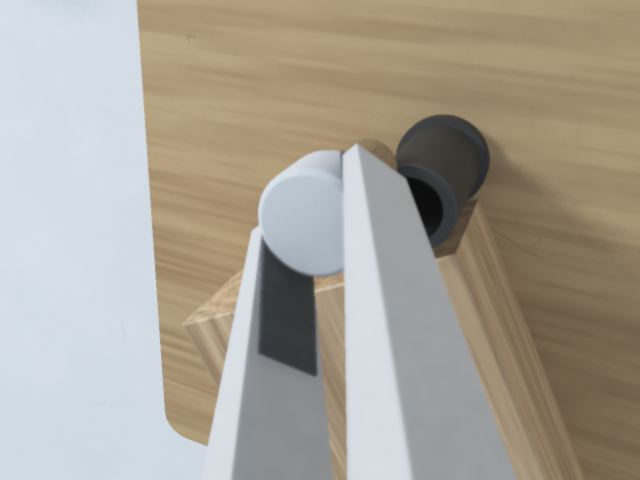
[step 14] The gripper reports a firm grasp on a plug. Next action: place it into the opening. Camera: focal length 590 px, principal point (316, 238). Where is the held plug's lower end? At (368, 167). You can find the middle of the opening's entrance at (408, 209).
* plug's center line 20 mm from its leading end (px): (338, 197)
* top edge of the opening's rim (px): (411, 177)
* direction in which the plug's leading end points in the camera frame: [0.36, -0.39, 0.85]
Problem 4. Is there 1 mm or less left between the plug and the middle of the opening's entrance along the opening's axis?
yes
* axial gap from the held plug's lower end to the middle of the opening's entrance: 0.3 mm
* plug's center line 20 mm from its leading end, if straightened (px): (336, 198)
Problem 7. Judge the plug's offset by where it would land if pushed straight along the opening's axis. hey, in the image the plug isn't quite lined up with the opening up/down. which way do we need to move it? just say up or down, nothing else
down
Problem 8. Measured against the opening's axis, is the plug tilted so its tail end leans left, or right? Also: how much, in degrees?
right, 1°
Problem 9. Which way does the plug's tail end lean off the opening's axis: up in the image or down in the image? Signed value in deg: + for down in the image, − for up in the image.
-1
